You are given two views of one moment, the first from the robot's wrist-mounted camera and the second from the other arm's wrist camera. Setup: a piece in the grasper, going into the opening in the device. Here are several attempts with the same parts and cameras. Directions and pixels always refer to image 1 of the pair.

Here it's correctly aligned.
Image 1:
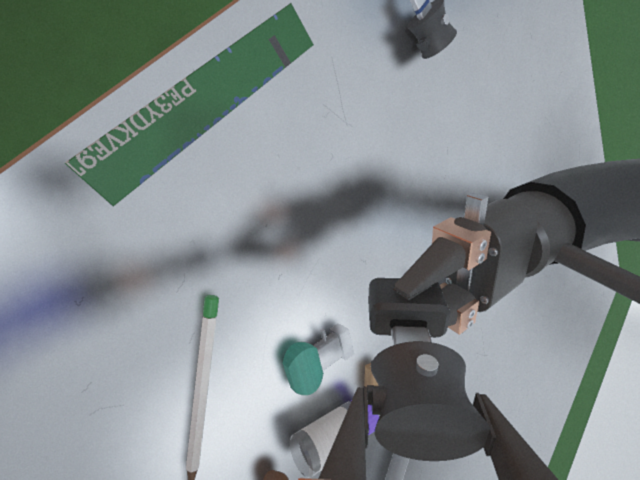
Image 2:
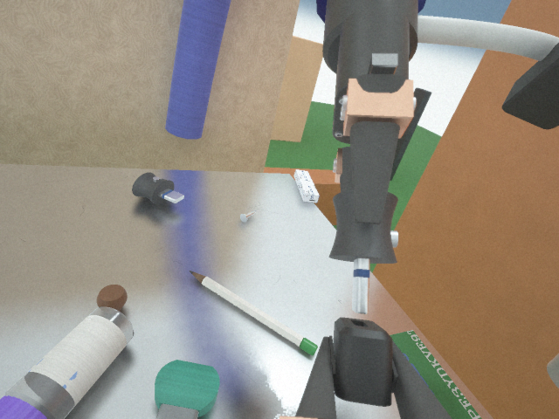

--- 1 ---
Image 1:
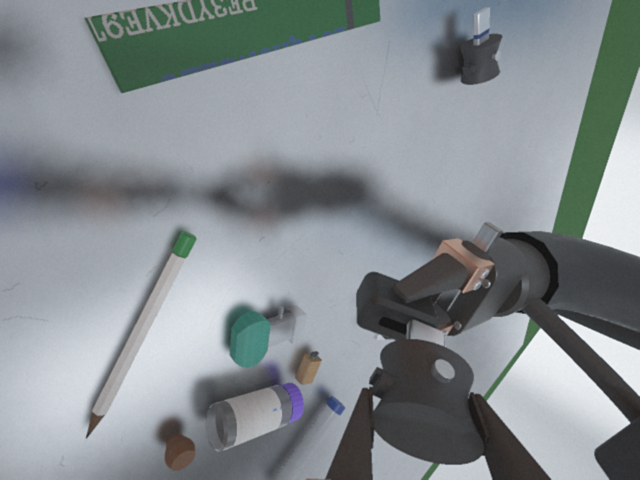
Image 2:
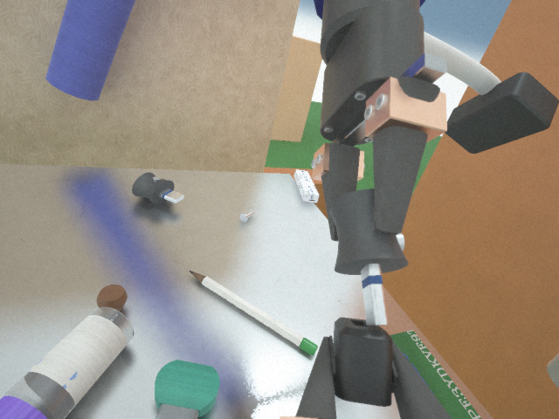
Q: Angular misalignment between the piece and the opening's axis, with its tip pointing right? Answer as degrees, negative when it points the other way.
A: 11

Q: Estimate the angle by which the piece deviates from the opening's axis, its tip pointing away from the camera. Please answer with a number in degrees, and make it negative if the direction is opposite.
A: -1

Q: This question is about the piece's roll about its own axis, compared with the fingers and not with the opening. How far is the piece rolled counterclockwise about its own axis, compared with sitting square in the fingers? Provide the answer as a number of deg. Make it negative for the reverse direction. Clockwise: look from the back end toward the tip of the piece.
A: -19
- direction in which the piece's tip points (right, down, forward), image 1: [0.24, -0.48, 0.84]

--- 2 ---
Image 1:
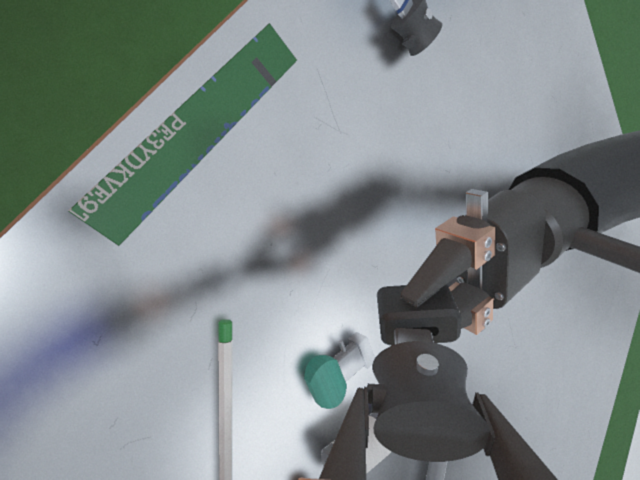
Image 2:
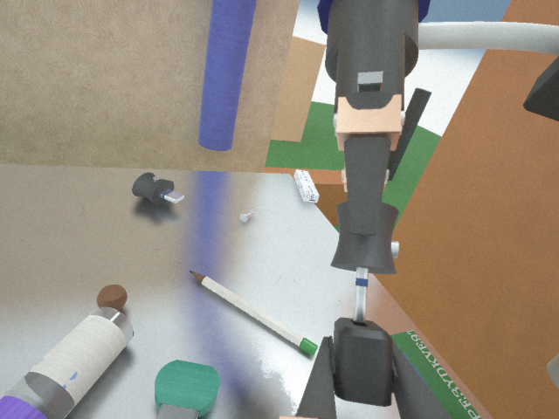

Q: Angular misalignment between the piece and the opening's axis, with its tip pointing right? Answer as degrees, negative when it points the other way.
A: 1

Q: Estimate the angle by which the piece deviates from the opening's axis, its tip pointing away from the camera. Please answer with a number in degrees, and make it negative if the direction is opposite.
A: 2

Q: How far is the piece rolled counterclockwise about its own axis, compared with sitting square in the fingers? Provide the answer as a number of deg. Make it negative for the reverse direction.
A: 0
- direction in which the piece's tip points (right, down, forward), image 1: [0.10, -0.41, 0.91]

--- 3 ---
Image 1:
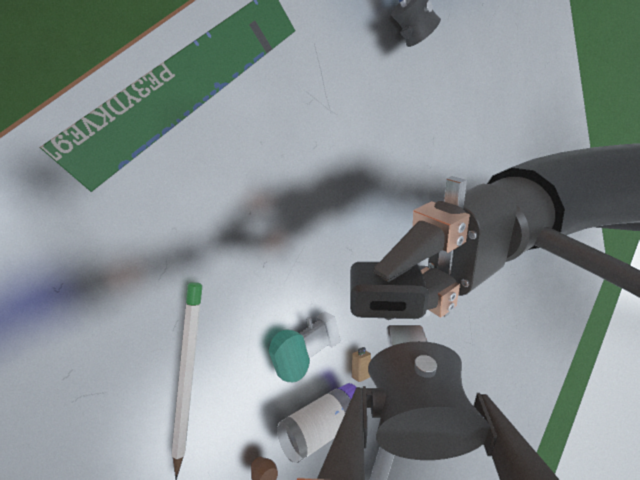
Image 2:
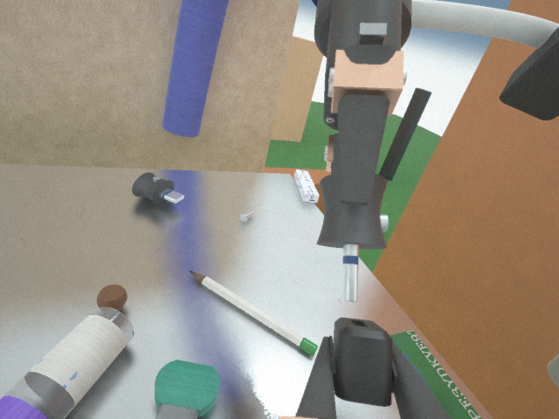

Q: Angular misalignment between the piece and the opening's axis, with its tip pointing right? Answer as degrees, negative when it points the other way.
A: -2

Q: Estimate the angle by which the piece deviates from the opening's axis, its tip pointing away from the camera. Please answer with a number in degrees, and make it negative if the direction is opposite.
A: -2

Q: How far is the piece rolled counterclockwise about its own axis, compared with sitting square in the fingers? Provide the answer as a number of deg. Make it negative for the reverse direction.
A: 0
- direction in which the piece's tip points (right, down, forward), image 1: [0.01, -0.47, 0.88]
